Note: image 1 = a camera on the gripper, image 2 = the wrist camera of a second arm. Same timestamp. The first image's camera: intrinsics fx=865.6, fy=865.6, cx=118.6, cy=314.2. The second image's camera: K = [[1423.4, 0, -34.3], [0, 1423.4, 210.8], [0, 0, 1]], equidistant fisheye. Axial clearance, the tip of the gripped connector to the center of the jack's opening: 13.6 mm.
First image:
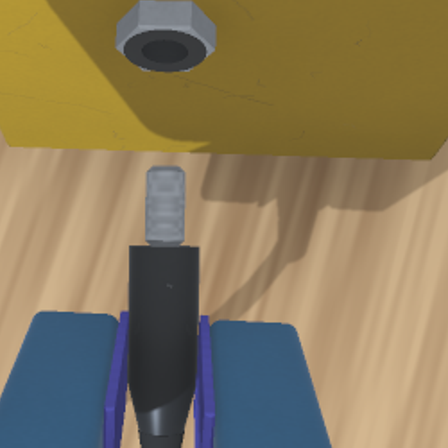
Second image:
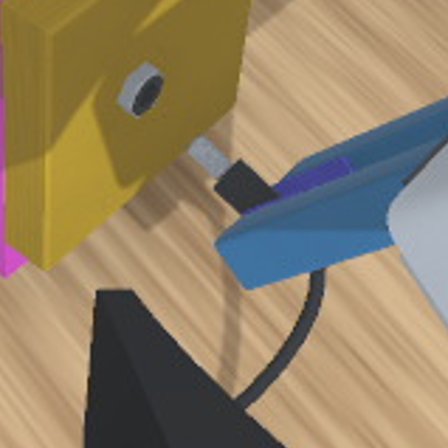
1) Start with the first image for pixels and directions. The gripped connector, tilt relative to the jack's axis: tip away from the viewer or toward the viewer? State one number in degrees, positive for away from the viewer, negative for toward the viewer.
-18
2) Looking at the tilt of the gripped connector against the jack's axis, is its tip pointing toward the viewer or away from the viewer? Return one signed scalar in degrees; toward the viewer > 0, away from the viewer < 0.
18
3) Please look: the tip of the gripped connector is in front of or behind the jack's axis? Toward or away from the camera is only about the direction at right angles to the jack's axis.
behind
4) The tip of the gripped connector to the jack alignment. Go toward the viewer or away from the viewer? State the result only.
toward
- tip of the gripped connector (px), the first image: [165, 166]
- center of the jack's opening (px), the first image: [164, 51]
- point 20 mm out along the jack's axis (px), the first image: [157, 192]
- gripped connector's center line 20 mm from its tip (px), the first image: [163, 310]
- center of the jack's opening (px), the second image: [147, 94]
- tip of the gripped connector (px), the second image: [192, 141]
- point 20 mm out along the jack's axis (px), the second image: [214, 138]
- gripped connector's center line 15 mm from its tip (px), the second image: [239, 185]
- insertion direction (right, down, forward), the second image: [-0.71, -0.53, 0.46]
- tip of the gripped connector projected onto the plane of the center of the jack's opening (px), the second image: [148, 112]
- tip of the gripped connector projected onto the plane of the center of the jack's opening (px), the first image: [170, 76]
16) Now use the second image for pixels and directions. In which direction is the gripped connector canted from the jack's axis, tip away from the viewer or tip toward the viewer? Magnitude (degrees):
16° toward
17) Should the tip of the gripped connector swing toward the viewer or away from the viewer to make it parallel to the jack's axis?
away
